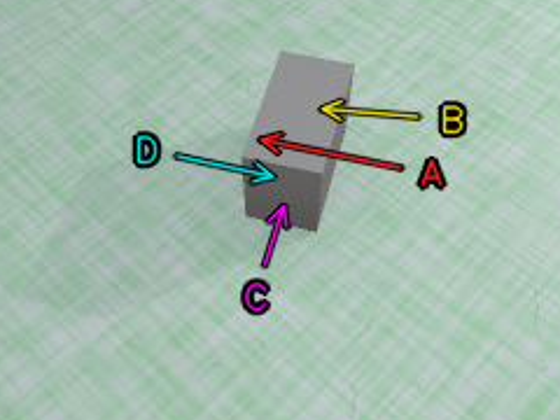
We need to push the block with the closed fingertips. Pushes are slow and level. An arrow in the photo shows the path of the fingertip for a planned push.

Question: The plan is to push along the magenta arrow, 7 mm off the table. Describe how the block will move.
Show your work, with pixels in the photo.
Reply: The push goes from (264, 265) to (283, 206).
In the photo, it goes mostly up.
The center of mass is at (298, 142). Projected to the push's height, it's at (298, 161).
The push's line passes through the center of mass.
Pushing up, through the center of mass, slides it with almost no turn.
Answer: It slides along with almost no turn.
